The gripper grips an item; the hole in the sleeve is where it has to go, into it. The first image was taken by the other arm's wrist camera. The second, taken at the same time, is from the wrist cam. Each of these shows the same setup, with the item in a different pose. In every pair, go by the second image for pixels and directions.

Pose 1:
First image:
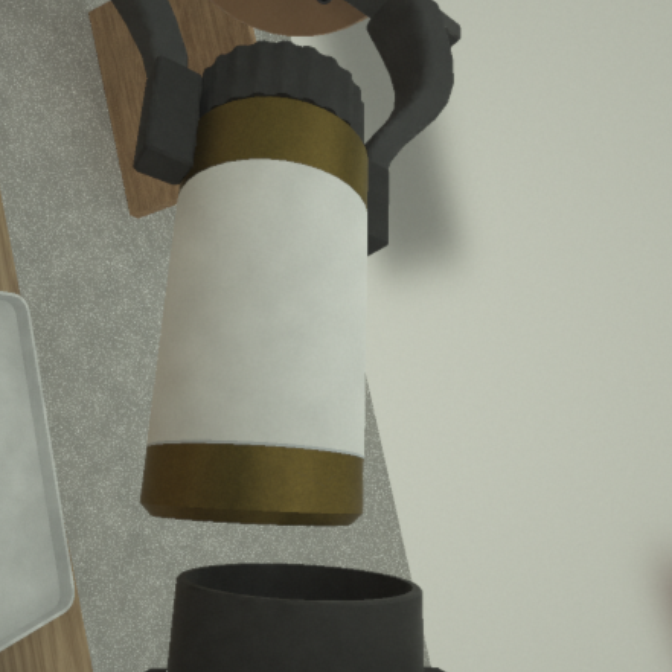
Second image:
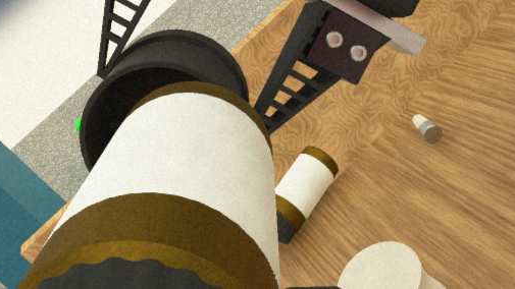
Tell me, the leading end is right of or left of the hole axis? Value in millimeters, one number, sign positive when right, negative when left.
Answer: 9.9
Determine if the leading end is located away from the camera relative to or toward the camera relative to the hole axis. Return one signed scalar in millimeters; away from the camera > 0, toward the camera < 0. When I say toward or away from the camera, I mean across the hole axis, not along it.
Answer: -4.1
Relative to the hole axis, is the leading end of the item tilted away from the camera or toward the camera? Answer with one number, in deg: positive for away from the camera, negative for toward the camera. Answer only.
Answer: 0
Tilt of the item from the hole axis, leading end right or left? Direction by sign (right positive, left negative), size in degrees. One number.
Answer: 0
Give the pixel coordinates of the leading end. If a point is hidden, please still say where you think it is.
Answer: (194, 153)

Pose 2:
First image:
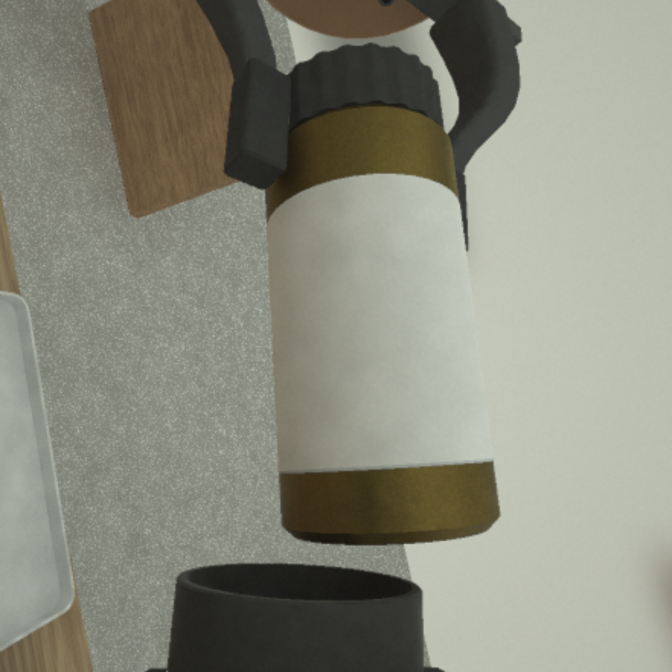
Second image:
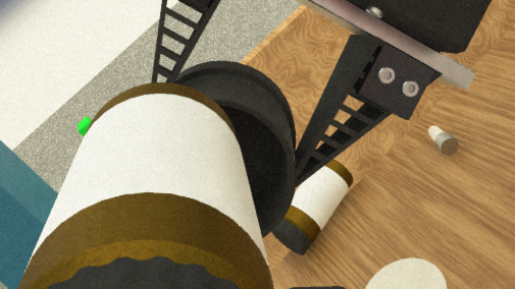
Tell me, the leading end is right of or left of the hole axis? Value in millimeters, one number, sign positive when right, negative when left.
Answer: -14.8
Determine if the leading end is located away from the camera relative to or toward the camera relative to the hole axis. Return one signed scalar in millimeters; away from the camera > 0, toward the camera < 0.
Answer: -6.7
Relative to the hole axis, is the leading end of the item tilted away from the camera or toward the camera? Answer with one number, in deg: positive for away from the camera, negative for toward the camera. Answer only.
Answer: 2
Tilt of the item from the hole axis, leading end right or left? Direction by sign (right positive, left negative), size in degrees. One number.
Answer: -7
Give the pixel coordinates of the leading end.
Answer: (161, 155)

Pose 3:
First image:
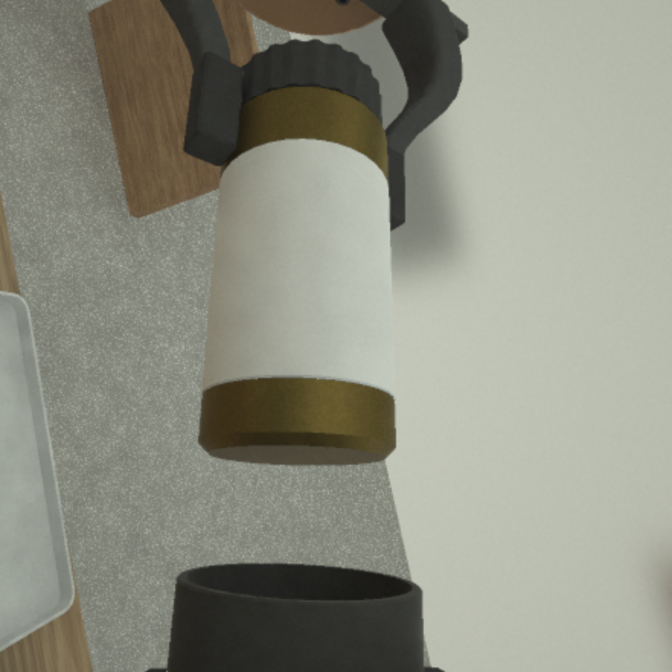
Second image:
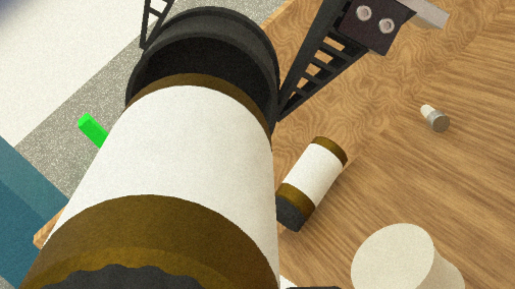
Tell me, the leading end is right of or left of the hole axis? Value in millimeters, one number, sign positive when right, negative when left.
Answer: 0.9
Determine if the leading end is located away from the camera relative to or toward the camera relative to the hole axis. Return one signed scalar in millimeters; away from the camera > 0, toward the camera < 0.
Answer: 2.5
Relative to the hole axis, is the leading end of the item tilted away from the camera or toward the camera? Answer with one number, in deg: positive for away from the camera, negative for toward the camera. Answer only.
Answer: -2
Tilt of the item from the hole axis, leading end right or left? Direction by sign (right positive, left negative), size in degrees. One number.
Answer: -1
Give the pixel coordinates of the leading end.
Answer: (193, 145)
